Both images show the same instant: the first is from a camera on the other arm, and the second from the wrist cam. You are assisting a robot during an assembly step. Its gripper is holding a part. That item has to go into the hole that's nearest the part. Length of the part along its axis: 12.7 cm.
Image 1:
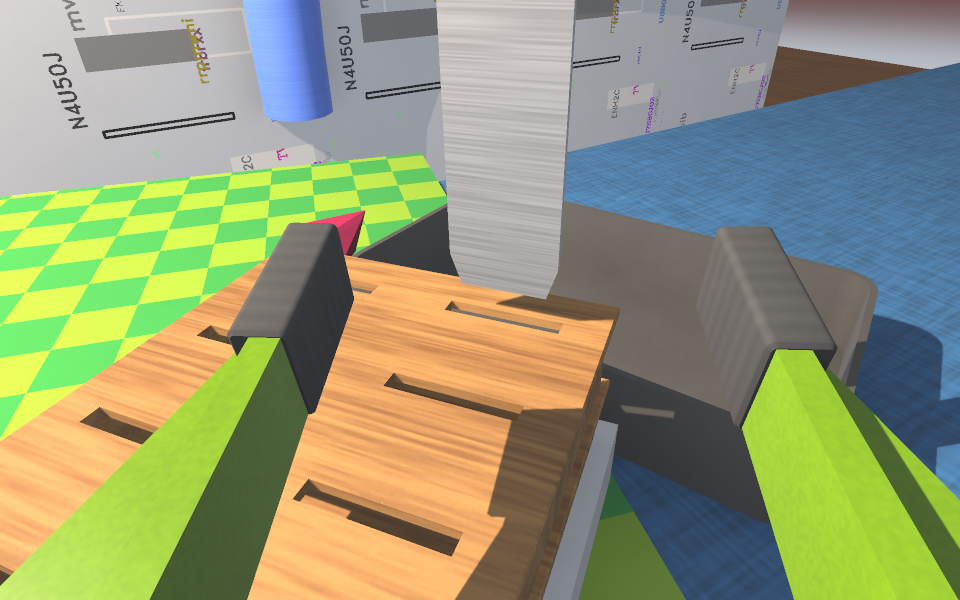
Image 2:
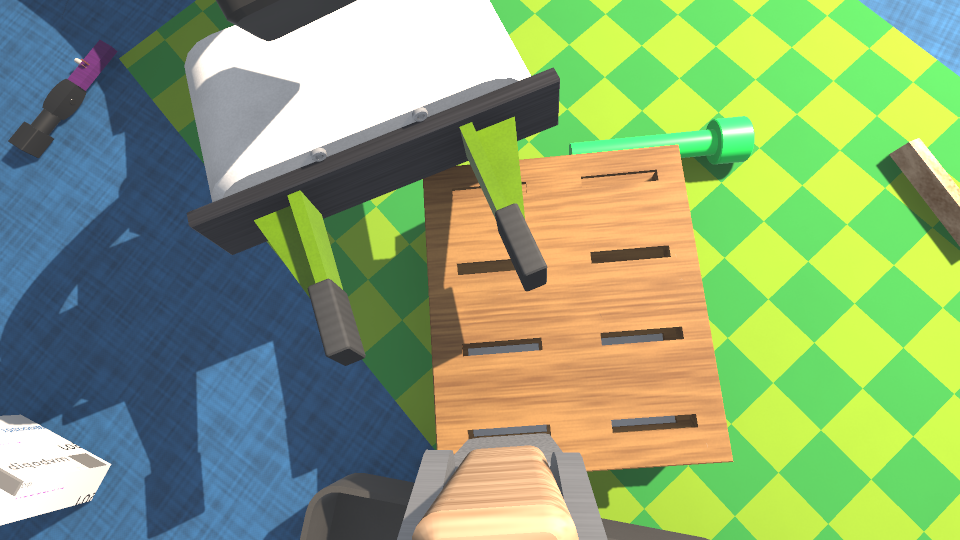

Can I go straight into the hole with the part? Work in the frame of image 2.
Yes. It's lined up and straight, so guide it straight in.

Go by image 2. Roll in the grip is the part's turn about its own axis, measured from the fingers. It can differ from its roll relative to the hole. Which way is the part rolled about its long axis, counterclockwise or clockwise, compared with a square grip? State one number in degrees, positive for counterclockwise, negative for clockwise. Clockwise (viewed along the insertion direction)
5
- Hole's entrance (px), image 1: (502, 316)
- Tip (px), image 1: (503, 290)
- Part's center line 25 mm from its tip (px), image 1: (503, 189)
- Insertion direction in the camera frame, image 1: [0.02, 0.84, 0.54]
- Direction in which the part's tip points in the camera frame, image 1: [0.02, 0.84, 0.54]
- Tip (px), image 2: (508, 436)
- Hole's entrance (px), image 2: (509, 433)
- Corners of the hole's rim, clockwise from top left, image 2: (467, 430), (550, 424), (551, 437), (468, 443)
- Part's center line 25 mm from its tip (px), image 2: (507, 445)
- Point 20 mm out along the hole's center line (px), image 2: (508, 439)
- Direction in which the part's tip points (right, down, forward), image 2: [0.07, 0.22, 0.97]
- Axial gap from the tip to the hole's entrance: 7.3 mm
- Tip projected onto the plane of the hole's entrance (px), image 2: (509, 434)
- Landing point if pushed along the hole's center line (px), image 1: (503, 315)

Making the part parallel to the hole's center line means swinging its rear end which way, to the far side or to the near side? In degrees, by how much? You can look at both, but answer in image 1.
0°
